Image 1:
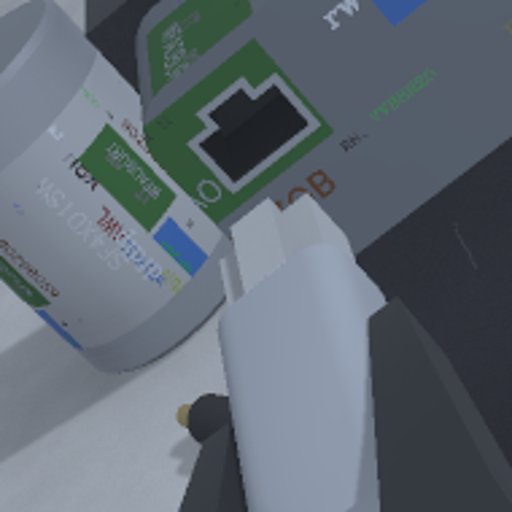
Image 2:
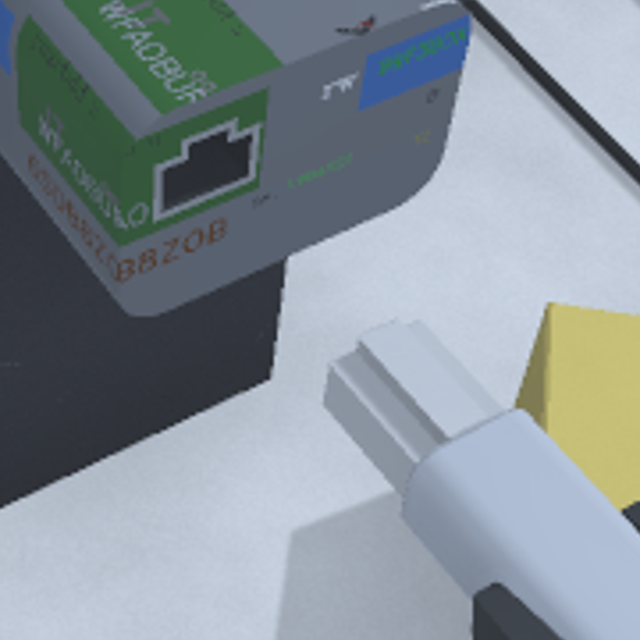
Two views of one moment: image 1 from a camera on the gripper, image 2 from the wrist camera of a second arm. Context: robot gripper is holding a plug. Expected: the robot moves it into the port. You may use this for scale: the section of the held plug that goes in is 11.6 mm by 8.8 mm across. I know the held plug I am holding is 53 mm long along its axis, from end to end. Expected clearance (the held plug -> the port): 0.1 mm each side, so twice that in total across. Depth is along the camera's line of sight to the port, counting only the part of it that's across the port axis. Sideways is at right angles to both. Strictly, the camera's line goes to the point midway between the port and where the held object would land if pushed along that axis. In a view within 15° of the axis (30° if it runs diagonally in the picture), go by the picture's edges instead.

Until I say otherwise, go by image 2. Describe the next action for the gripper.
It's lined up and straight, so slide it straight in.
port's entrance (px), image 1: [254, 134]
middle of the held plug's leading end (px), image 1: [282, 247]
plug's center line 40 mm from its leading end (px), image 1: [341, 461]
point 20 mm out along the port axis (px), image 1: [271, 202]
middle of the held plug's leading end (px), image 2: [369, 360]
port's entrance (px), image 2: [206, 172]
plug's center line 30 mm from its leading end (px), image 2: [557, 571]
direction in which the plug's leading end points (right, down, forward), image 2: [-0.56, -0.68, 0.48]
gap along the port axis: 31.3 mm
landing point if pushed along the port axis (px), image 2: [206, 172]
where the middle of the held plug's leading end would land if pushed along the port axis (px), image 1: [254, 134]
